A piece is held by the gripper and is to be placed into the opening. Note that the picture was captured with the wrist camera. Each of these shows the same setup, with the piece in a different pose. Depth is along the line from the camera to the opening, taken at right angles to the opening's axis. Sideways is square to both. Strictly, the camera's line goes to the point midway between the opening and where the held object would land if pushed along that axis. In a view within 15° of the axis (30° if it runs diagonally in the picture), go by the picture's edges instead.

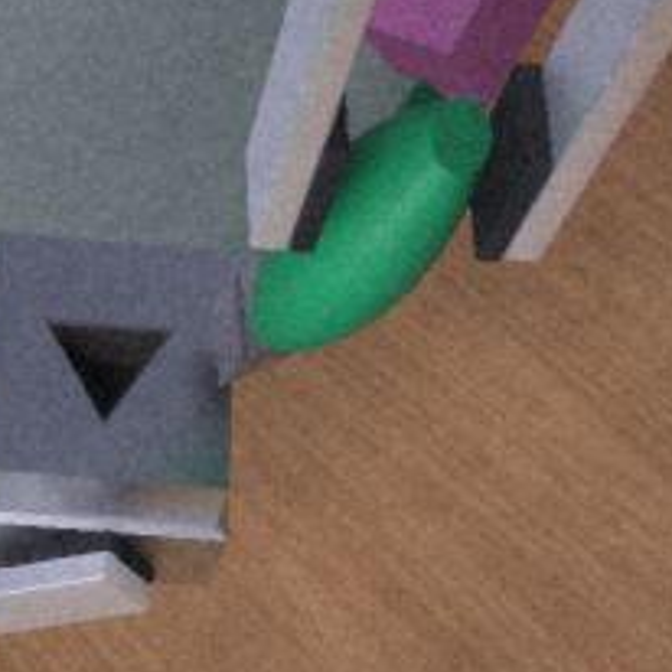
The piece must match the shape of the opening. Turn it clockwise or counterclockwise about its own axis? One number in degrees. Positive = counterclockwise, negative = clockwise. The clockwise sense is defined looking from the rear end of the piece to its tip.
24
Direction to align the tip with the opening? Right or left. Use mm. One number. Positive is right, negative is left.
-13.5
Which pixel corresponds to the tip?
[239, 349]
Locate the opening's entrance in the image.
[107, 356]

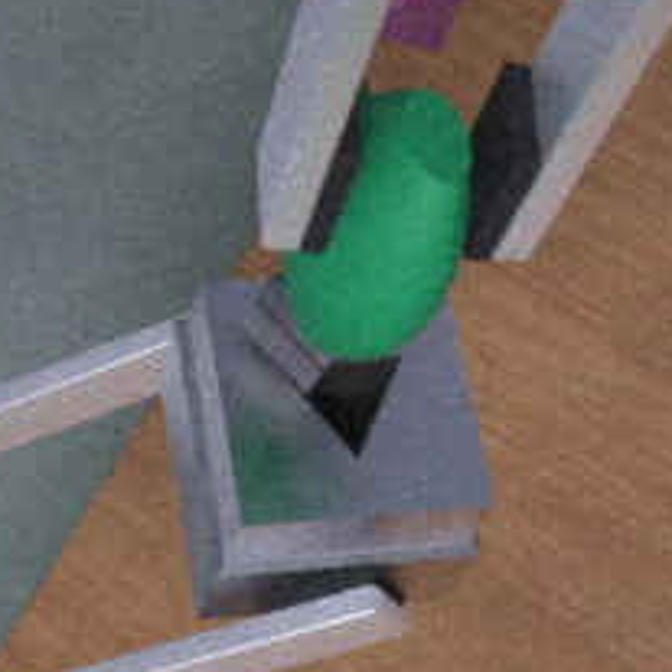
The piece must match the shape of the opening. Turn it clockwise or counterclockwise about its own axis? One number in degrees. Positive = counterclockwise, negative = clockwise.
-6
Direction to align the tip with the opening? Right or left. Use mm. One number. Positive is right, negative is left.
7.3
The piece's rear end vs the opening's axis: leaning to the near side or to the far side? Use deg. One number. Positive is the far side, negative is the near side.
0
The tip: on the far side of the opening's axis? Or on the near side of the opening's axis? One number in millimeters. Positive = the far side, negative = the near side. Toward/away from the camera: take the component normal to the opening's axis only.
2.2
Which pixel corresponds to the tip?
[291, 345]
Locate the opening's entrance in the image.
[345, 392]

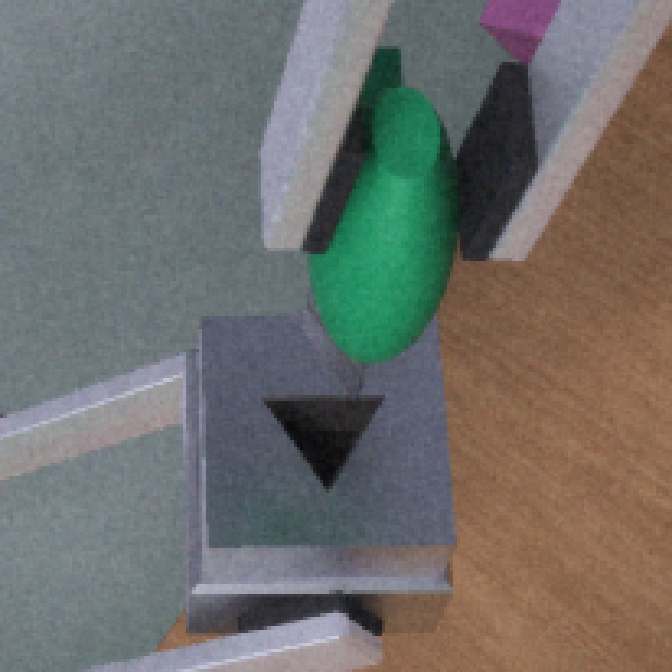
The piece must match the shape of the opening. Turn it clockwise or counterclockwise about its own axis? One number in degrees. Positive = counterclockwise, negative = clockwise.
0
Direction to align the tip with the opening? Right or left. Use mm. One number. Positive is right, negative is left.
-0.8
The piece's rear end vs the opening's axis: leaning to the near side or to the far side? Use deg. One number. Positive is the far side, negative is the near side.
-2
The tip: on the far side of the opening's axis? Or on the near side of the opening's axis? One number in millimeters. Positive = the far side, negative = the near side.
4.0
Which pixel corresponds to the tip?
[351, 353]
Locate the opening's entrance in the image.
[324, 427]

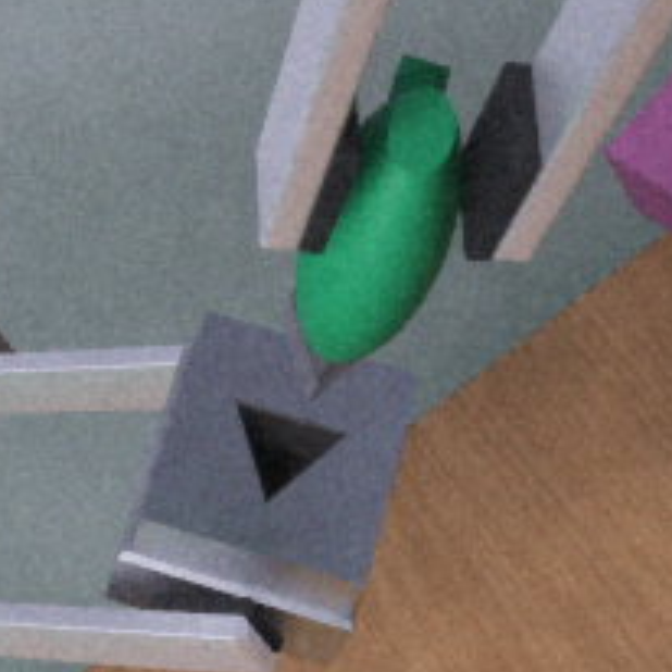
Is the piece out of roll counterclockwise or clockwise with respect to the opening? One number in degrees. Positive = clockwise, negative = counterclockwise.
0
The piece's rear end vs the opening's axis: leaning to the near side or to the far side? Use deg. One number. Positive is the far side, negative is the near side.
0
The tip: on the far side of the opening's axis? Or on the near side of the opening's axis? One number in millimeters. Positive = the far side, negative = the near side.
0.4
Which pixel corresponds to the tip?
[320, 359]
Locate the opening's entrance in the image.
[283, 444]

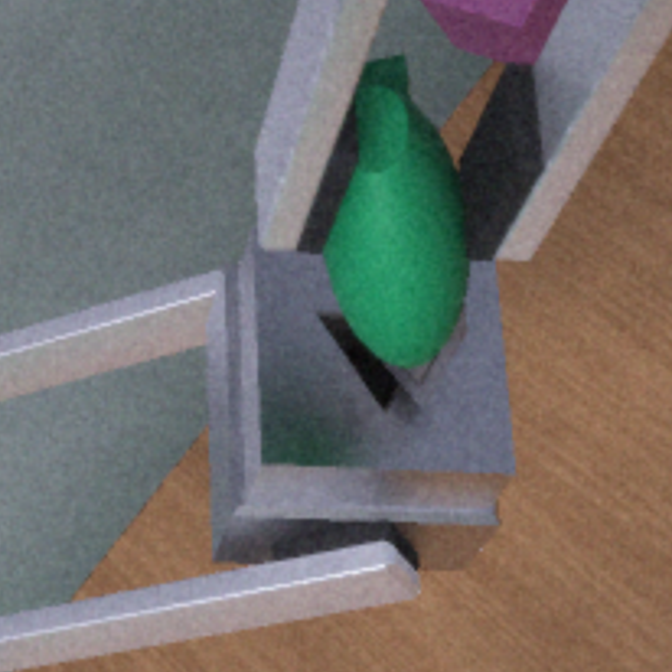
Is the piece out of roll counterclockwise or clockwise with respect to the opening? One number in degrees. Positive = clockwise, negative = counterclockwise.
0
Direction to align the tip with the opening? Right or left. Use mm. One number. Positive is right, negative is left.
-4.7
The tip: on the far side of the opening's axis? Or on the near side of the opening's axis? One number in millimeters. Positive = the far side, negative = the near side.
-1.3
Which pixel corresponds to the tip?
[420, 365]
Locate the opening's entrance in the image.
[381, 347]

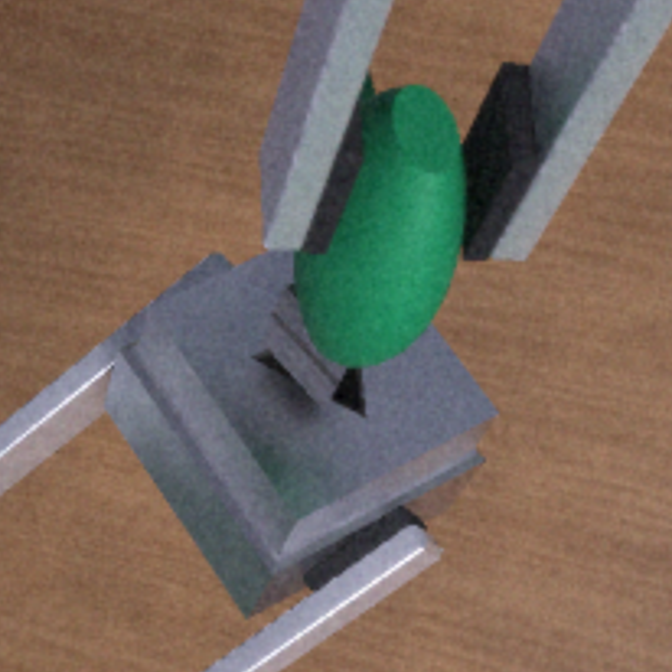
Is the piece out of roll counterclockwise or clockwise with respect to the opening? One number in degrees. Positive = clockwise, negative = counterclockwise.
23
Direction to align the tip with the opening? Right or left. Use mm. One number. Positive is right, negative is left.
1.0
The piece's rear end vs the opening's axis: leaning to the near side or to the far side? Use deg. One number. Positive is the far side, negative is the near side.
0
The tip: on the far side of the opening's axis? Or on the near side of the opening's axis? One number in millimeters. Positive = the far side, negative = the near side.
-2.6
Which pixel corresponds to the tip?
[312, 362]
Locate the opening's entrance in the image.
[324, 360]

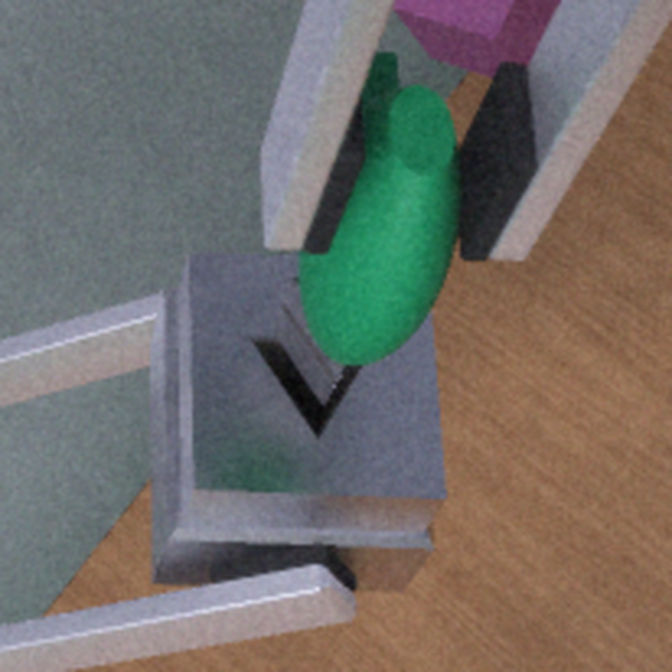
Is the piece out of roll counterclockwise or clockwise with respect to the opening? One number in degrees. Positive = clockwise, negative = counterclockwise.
0
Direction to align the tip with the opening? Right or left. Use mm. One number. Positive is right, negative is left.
0.0
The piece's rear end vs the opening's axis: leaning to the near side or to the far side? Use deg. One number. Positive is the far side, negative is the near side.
0
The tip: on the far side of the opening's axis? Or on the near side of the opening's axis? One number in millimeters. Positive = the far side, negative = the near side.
0.0
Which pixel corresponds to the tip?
[320, 359]
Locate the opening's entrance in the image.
[314, 372]

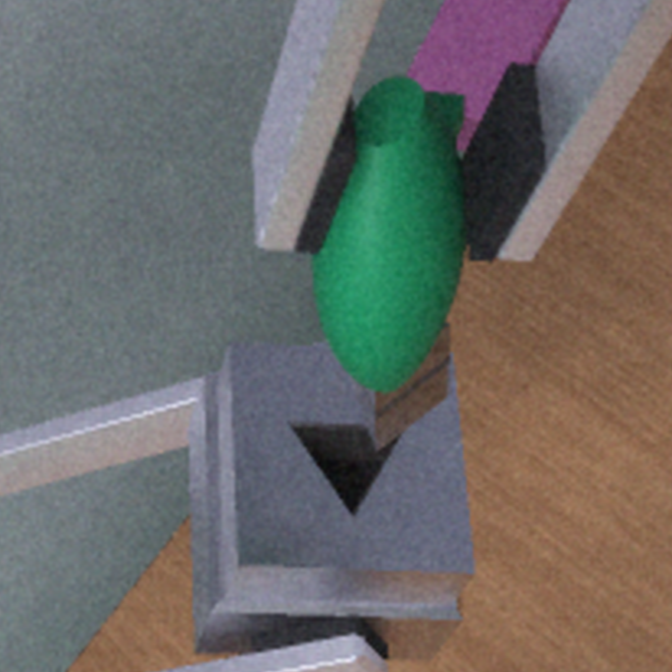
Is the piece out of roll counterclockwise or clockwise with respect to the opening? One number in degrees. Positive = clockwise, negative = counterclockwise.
20
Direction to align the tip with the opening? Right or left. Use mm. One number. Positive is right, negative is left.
-2.0
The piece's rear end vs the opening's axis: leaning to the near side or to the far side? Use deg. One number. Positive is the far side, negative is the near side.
5
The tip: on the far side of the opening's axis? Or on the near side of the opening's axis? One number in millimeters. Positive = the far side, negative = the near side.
-3.8
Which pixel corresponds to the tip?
[391, 411]
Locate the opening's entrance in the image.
[349, 455]
